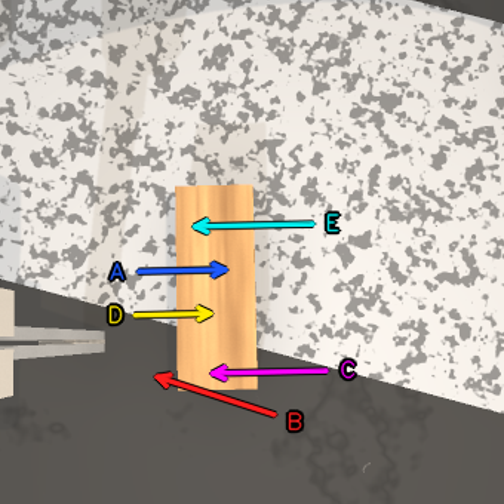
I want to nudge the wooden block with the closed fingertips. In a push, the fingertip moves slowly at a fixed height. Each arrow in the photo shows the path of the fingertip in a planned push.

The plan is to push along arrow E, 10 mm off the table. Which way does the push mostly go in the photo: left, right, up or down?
left

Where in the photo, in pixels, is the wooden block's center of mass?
[218, 289]

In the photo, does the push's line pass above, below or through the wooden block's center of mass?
Above it

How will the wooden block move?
It slides, and turns counterclockwise by about 35° (seen from above).
